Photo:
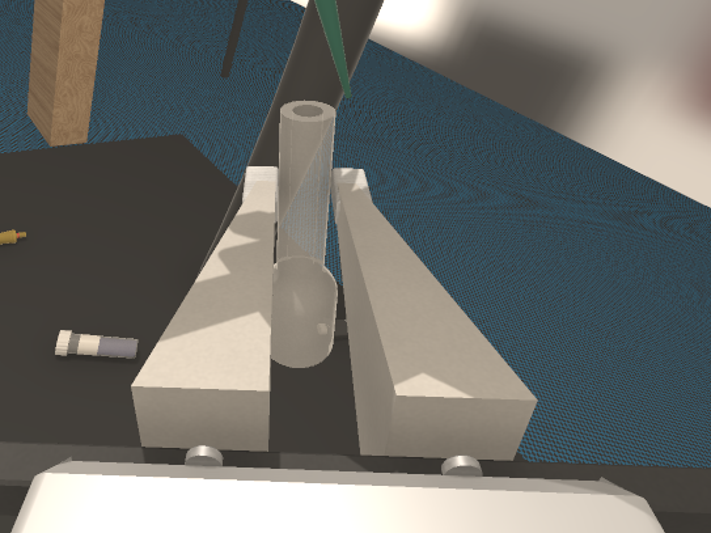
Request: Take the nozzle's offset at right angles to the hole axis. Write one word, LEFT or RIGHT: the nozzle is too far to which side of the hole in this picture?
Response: RIGHT
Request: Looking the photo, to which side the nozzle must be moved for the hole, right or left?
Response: Left
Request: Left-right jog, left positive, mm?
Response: 11.0 mm
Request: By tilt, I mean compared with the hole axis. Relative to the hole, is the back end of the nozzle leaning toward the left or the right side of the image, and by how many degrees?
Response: Toward the left side, 16 degrees
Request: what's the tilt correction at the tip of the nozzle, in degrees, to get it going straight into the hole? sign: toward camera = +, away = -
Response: +10°
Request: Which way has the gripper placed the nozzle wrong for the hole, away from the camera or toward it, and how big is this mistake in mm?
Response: Away from the camera, 2.6 mm.
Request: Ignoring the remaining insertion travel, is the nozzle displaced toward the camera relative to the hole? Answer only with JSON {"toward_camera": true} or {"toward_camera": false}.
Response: {"toward_camera": false}
